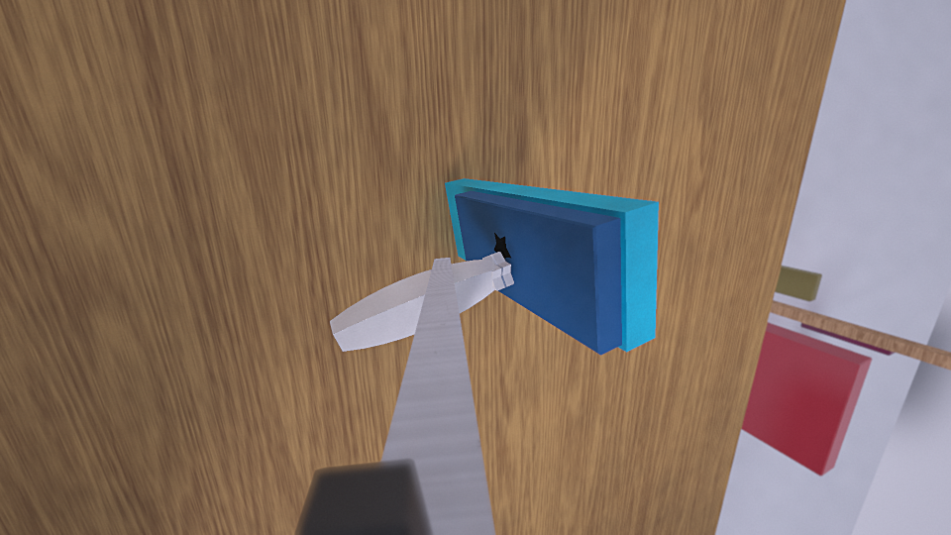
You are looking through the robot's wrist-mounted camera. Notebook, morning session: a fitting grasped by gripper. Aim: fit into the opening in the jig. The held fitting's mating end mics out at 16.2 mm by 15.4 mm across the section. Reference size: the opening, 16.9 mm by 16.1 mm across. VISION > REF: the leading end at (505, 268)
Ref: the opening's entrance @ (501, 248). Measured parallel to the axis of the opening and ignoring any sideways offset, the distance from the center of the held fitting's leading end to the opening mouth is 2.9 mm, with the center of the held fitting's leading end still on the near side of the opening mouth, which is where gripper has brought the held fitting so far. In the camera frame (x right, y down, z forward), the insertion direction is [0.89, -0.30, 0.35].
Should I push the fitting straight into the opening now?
Not yet. Tilt the fitting's rear end 3 degrees up in the image and 6 degrees towards the camera, pivoting on its leading end. Roll it 23 degrees counterclockwise, as seen from its rear end. Move the fitting 9.6 mm up in the image and 3.5 mm away from the camera. Then push it straight in.
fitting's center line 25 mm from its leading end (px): (456, 288)
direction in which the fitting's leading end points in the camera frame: [0.90, -0.35, 0.26]
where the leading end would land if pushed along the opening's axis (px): (511, 266)
